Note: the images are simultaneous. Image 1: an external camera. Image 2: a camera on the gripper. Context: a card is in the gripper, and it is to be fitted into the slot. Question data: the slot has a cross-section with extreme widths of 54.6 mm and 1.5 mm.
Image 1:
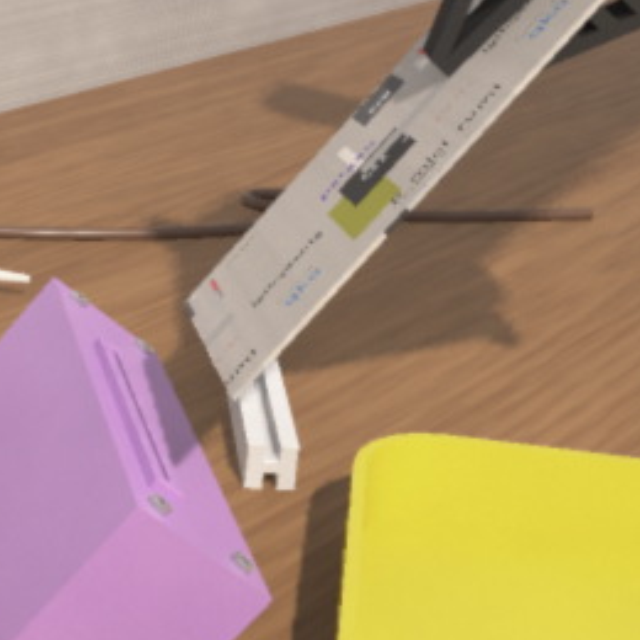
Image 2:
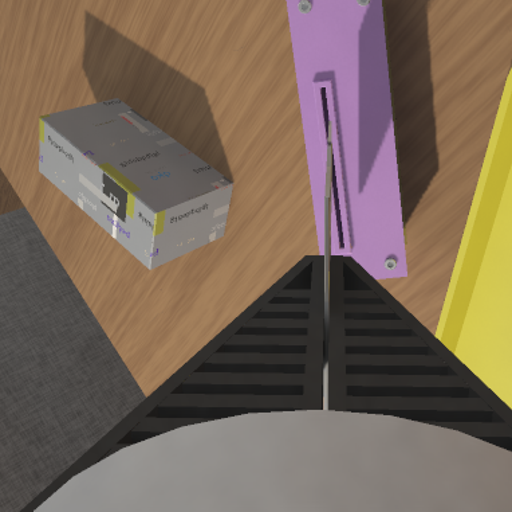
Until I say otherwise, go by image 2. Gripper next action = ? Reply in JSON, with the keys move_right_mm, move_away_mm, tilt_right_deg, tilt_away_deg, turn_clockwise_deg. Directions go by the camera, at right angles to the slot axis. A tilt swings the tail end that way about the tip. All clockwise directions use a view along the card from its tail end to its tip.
{"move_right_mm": 0.2, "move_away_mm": -7.2, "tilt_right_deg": -1, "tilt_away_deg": 2, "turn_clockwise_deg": -7}

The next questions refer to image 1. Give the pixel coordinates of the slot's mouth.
[139, 408]

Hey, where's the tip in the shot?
[206, 348]

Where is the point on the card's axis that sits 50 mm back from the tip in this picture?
[409, 125]

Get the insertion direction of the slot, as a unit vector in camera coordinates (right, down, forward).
[-0.63, 0.73, 0.26]

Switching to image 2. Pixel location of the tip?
[329, 208]

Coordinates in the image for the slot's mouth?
[333, 170]

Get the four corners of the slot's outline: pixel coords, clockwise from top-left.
[320, 90], [325, 89], [344, 245], [339, 246]

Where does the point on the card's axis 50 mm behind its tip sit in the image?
[328, 267]

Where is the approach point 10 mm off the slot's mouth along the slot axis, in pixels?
[332, 179]

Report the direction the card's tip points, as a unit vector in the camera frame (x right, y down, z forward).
[0.02, -0.25, 0.97]

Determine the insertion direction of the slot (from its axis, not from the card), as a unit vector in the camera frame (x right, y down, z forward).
[0.04, -0.29, 0.96]

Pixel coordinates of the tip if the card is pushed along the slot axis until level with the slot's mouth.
[331, 191]

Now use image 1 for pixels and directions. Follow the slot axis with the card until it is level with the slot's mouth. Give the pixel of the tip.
[140, 421]

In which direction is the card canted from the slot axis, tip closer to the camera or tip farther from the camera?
Closer
